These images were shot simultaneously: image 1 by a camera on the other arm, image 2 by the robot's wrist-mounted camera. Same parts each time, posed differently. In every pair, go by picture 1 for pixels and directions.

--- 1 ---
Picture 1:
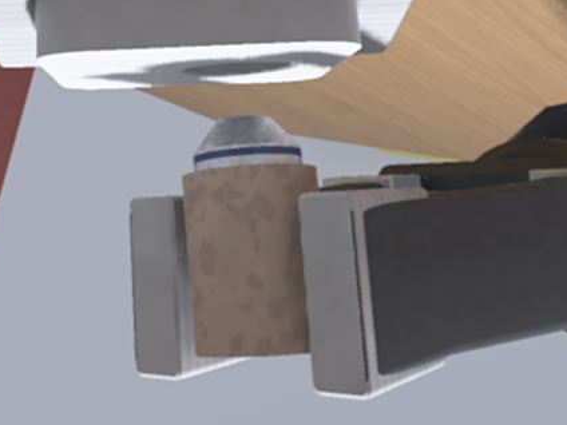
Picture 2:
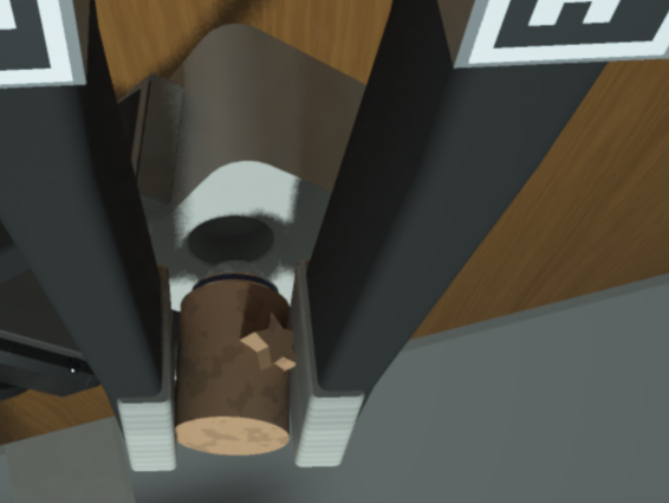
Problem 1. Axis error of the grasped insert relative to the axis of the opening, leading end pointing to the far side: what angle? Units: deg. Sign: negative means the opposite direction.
+6

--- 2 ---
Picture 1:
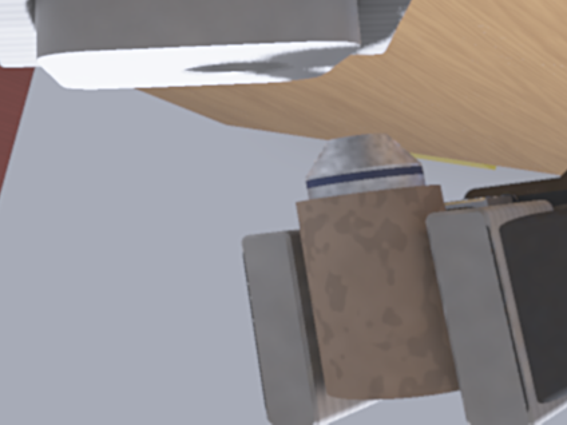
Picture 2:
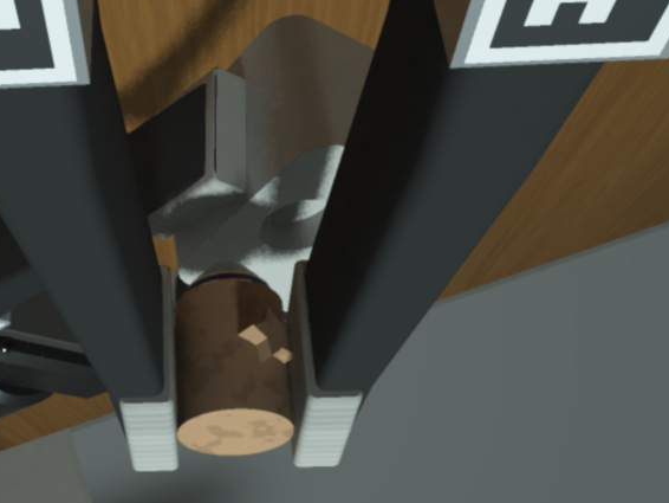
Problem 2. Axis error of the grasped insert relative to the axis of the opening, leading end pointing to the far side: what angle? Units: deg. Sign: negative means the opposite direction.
+3
